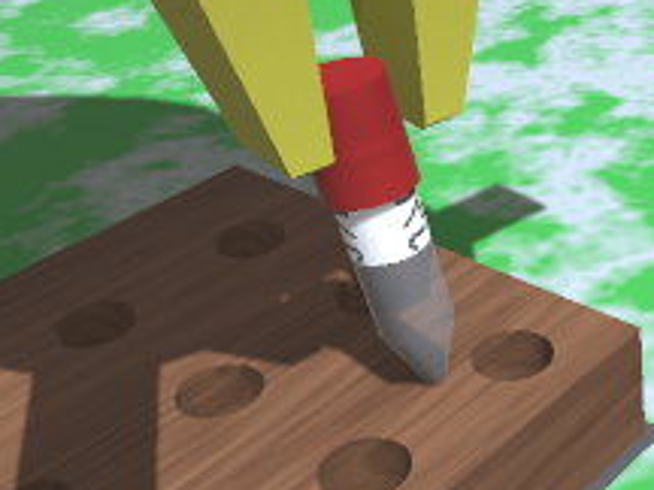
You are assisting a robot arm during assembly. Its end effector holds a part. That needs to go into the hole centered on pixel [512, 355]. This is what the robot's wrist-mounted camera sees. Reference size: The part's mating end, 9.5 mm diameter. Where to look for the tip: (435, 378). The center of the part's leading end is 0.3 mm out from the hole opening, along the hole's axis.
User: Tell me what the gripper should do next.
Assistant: Tilt the part's rear end 7 degrees to the right and 5 degrees nearer to the camera, pivoting on its tip. Shift the part 0.0101 m to the right and 0.0028 m further from the camera. Then push it straight in.
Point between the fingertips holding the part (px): (356, 134)
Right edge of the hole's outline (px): (553, 348)
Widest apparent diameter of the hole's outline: 84 px
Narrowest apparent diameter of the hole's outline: 50 px
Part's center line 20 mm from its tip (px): (389, 241)
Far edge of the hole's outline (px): (507, 331)
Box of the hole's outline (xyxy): [470, 330, 554, 381]
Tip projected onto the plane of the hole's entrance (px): (436, 379)
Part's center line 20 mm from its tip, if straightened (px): (410, 244)
